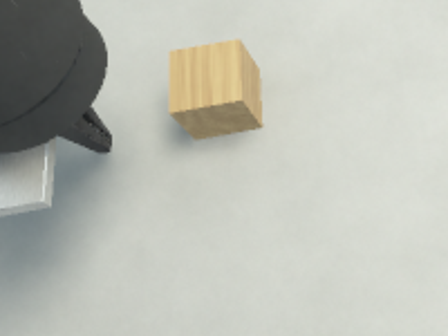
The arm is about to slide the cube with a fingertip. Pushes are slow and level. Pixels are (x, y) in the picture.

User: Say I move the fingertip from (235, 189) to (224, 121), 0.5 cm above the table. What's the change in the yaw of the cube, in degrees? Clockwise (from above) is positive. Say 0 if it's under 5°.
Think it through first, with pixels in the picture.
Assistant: In the picture, it goes mostly up.
The center of mass is at (217, 90). Projected to the push's height, it's at (224, 99).
The push's line passes through the center of mass.
Pushing up, through the center of mass, slides it with almost no turn.
Answer: 0
